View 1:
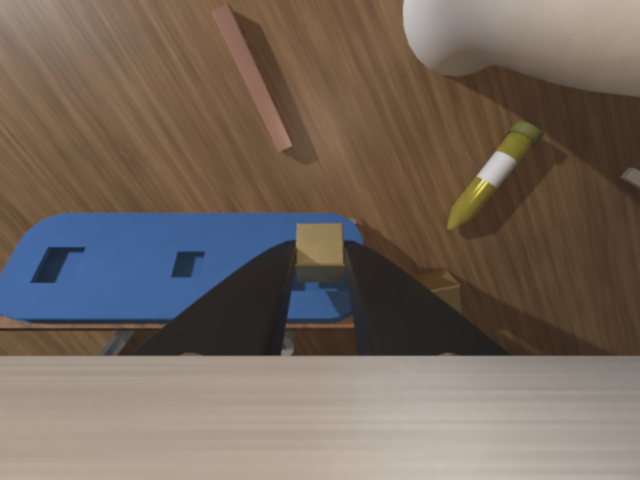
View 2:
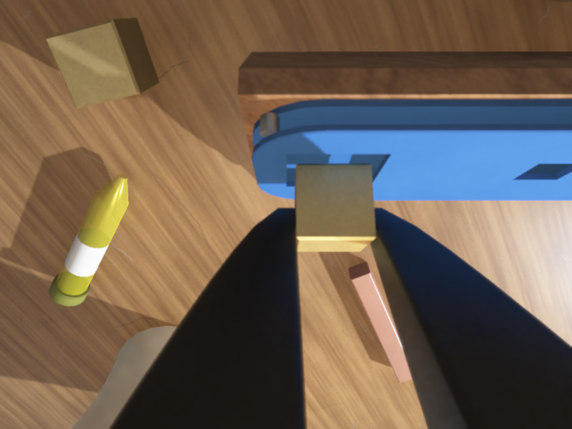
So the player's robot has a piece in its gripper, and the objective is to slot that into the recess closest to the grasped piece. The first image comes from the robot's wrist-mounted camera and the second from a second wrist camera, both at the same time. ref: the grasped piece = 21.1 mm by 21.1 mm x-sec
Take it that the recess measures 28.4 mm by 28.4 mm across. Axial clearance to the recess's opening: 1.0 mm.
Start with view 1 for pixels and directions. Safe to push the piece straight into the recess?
Yes. It's lined up and straight, so slide it straight in.
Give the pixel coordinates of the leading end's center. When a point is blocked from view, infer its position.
(320, 263)
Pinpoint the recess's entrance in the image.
(317, 264)
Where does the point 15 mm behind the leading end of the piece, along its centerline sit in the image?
(320, 249)
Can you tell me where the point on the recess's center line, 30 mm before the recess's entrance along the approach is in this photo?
(317, 234)
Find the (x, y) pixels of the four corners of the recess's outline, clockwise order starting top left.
(291, 239), (344, 239), (347, 291), (288, 291)
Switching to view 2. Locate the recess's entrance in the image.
(333, 172)
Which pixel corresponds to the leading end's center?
(329, 175)
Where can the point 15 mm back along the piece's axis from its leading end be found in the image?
(331, 223)
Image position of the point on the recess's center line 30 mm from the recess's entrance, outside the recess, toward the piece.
(336, 271)
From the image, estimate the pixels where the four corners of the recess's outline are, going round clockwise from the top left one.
(286, 154), (391, 154), (370, 186), (286, 186)
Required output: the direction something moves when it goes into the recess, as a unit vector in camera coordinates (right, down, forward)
[0.00, -0.96, 0.27]
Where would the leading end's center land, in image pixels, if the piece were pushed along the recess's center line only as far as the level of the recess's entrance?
(329, 172)
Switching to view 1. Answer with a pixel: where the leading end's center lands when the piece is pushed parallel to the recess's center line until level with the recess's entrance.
(320, 264)
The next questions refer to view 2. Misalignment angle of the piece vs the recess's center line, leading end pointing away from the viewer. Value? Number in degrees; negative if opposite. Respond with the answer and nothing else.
0
